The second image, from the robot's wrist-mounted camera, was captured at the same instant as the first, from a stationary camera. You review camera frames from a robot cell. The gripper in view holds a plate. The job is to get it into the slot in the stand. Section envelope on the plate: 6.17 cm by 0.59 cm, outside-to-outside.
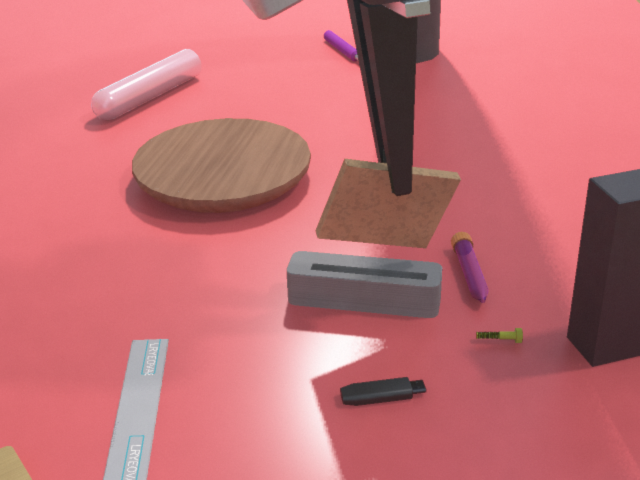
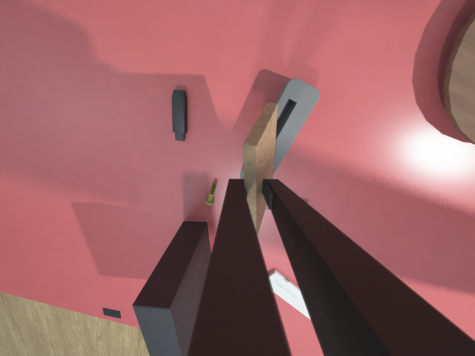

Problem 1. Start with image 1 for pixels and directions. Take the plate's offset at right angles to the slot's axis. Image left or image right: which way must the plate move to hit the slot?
Image left
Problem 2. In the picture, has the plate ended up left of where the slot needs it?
No
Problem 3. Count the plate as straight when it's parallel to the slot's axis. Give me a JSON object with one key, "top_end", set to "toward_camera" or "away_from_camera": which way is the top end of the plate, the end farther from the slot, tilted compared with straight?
{"top_end": "toward_camera"}
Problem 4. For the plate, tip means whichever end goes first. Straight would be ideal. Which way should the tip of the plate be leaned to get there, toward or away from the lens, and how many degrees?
Toward the lens, 7°
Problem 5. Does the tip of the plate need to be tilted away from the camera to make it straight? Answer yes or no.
no
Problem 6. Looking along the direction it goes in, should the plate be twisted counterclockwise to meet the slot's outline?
No.
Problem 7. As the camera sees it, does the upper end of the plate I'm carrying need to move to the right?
No
